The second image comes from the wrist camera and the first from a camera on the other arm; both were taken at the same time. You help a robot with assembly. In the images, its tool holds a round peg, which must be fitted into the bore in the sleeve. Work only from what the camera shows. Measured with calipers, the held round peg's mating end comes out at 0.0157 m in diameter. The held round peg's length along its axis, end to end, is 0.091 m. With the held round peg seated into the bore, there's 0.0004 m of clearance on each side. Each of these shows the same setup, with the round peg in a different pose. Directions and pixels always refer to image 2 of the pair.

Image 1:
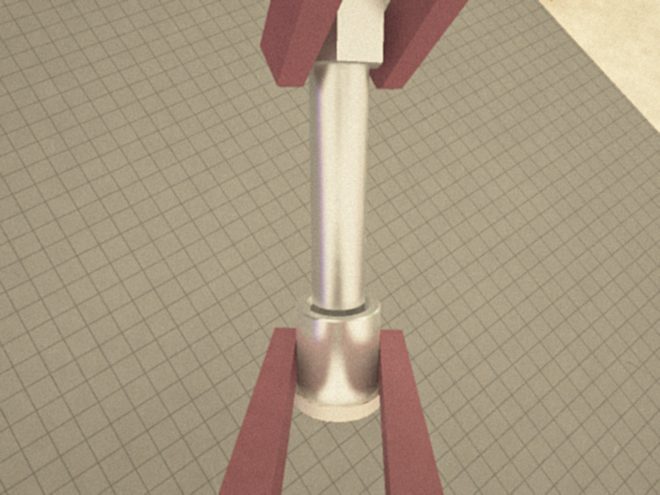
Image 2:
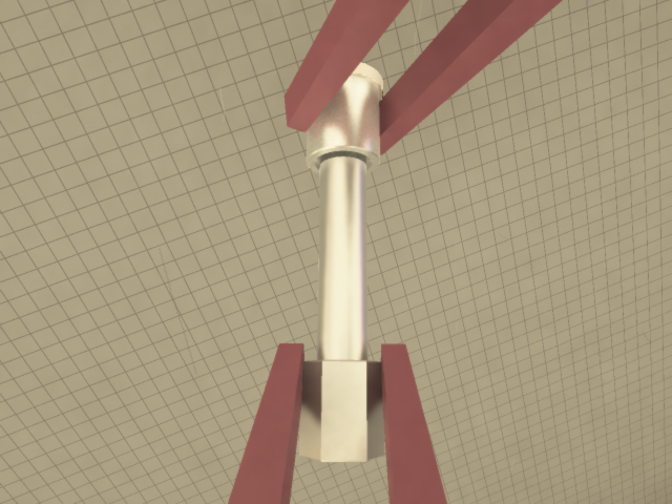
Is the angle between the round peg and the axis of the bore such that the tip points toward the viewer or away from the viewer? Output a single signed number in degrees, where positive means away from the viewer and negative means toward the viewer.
0.0
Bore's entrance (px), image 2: (343, 163)

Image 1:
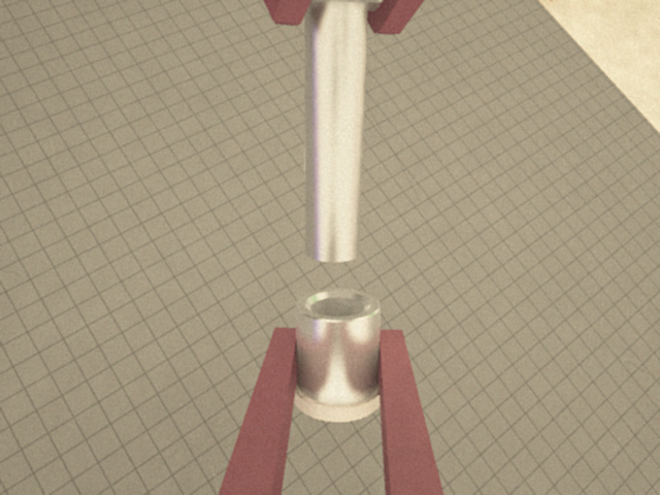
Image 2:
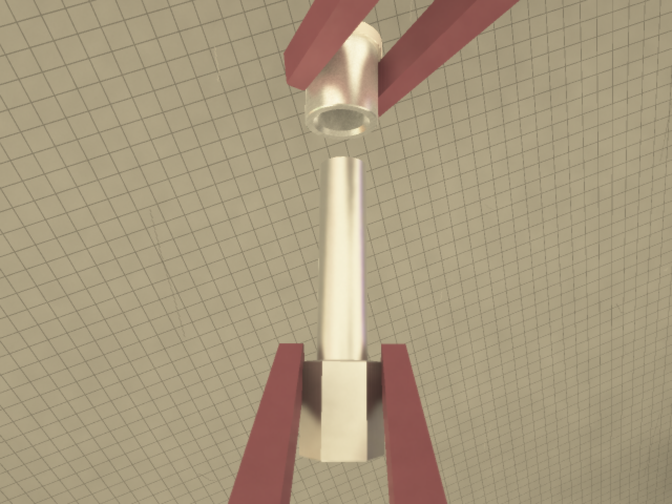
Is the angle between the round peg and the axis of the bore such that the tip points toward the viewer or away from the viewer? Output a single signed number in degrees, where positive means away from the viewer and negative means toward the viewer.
+2.1
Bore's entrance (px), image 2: (341, 123)

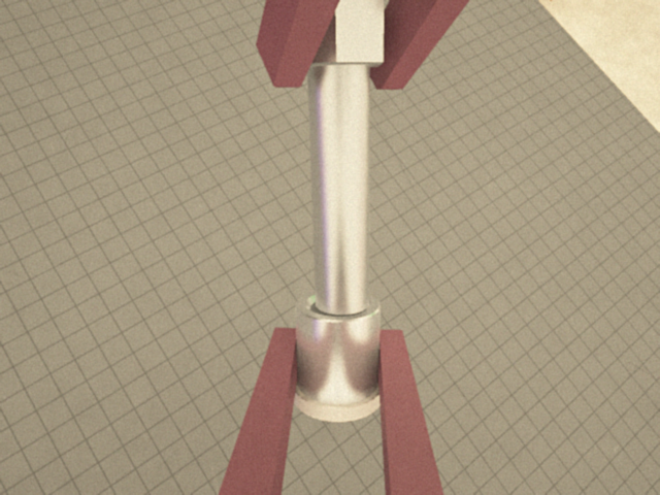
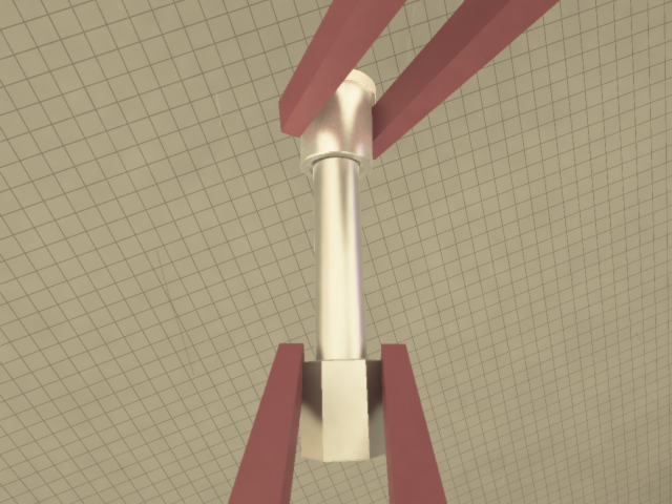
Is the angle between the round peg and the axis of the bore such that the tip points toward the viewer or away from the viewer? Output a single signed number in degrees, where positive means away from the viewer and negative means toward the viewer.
+0.9
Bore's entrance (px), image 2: (336, 168)

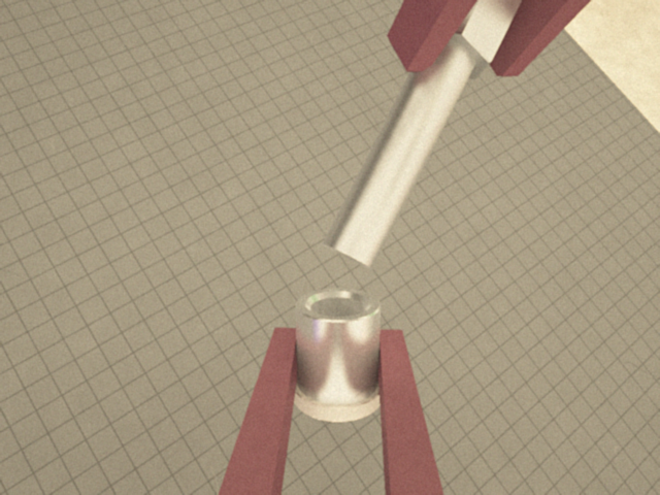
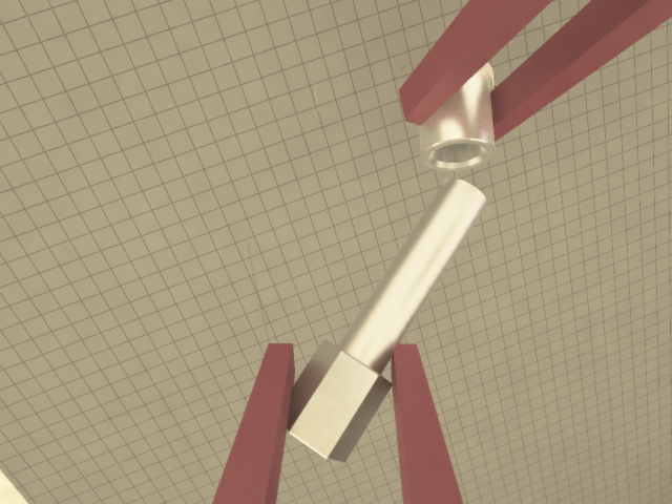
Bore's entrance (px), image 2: (457, 156)

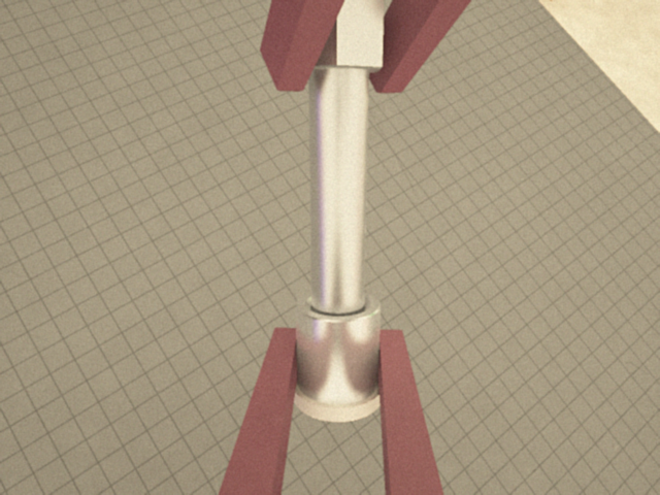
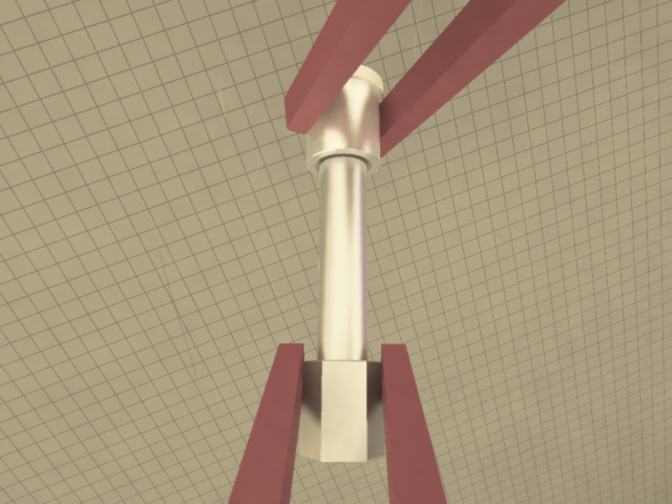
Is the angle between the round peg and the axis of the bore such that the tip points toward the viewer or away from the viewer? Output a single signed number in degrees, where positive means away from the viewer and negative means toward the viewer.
0.0
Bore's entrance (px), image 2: (343, 166)

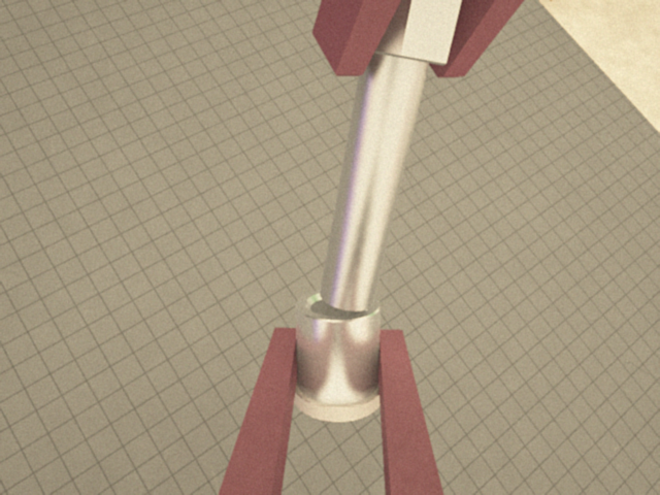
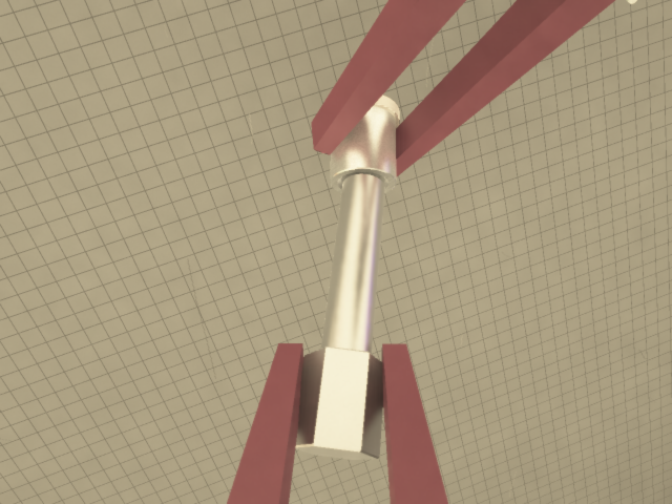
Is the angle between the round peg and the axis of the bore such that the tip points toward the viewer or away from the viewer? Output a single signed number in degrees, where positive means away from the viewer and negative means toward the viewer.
+10.9
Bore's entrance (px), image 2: (362, 183)
